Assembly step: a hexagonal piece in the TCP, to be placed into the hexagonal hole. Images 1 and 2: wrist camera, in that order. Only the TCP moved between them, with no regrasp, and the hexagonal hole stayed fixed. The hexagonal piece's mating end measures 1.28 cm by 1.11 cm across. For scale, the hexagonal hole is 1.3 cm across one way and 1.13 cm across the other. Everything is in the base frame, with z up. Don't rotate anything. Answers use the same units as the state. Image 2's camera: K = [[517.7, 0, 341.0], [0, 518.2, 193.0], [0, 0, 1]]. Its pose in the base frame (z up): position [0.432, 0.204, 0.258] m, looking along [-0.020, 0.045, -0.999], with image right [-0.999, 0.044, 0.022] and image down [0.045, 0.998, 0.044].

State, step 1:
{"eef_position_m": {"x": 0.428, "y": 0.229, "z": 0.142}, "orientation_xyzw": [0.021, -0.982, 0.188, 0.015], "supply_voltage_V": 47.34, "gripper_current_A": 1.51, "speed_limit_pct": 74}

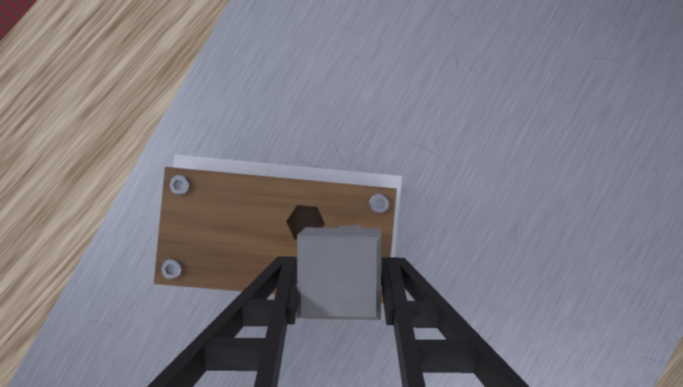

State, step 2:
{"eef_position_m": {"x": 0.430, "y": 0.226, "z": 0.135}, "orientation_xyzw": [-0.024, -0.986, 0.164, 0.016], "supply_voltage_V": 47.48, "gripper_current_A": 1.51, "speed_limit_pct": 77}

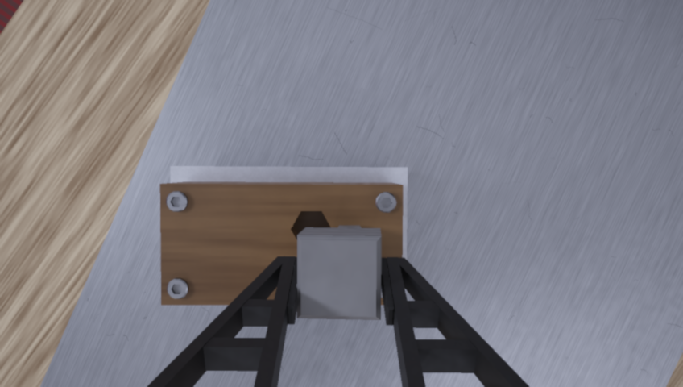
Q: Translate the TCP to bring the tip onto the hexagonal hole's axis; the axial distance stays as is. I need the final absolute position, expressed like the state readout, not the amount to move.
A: {"x": 0.442, "y": 0.221, "z": 0.135}
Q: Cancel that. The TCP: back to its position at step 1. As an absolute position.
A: {"x": 0.428, "y": 0.229, "z": 0.142}
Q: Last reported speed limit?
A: 77%
